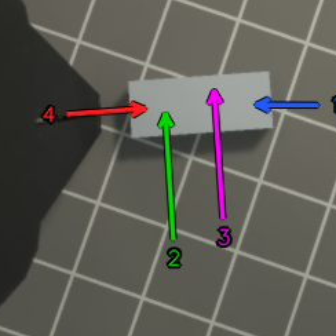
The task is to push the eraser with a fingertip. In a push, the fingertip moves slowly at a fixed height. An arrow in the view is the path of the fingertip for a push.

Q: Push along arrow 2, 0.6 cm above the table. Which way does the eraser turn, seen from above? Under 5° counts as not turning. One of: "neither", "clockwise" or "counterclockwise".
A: clockwise
